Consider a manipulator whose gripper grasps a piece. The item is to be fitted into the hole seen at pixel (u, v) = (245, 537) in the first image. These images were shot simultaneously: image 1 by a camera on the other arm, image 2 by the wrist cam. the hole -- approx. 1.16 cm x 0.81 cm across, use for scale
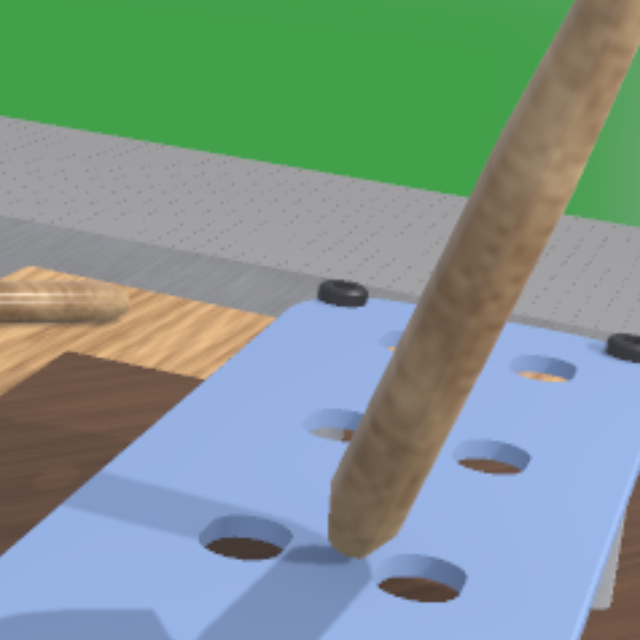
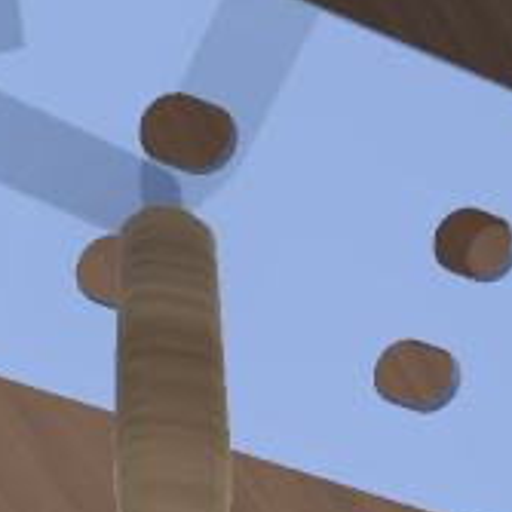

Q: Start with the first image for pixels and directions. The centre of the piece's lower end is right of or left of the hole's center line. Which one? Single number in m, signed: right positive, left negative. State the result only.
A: 0.0096
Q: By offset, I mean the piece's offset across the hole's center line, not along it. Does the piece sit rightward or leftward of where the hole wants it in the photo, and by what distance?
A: Rightward, 9.6 mm
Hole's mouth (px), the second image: (188, 134)
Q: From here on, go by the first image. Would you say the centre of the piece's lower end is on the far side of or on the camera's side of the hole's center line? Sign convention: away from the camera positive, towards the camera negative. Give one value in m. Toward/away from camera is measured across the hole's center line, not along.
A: -0.0010
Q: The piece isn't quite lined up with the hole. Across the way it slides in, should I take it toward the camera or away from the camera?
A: away
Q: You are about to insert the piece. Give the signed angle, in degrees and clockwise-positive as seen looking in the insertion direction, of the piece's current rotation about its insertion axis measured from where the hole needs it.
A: -14°
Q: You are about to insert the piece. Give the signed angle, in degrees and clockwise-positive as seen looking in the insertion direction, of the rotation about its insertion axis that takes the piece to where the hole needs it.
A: +14°
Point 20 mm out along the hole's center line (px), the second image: (247, 186)
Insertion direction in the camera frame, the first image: [-0.10, 0.97, 0.21]
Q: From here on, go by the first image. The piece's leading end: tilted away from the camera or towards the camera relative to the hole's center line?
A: Away
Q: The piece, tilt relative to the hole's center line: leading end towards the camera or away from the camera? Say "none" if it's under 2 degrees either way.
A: Away
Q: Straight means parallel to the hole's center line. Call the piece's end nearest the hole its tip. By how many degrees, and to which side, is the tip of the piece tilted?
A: 16° to the left
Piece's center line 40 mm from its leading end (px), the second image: (172, 455)
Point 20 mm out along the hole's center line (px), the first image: (270, 337)
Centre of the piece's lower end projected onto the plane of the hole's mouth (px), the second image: (161, 217)
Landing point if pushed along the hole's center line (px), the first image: (346, 556)
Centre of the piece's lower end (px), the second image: (166, 222)
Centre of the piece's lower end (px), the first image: (348, 537)
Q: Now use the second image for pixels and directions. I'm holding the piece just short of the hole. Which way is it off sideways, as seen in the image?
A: Left.
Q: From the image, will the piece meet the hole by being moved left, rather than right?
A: No
